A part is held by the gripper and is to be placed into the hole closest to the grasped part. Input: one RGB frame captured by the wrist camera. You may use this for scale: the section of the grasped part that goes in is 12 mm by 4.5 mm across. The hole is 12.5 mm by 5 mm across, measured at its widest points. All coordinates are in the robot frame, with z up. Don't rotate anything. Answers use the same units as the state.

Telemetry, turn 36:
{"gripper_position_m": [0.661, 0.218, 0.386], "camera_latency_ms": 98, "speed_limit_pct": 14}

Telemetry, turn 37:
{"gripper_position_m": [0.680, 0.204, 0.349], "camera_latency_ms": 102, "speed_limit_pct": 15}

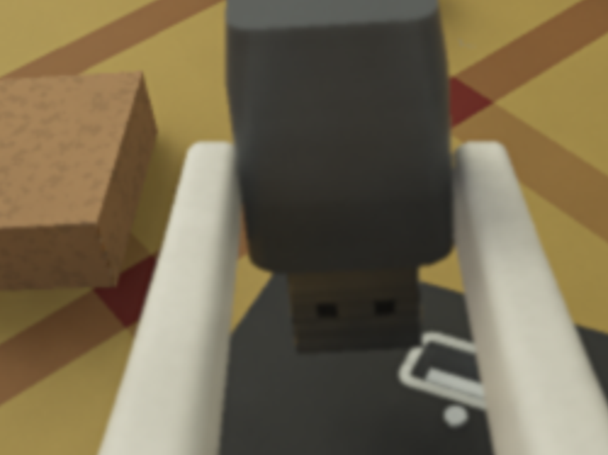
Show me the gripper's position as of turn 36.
[0.661, 0.218, 0.386]
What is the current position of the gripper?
[0.680, 0.204, 0.349]
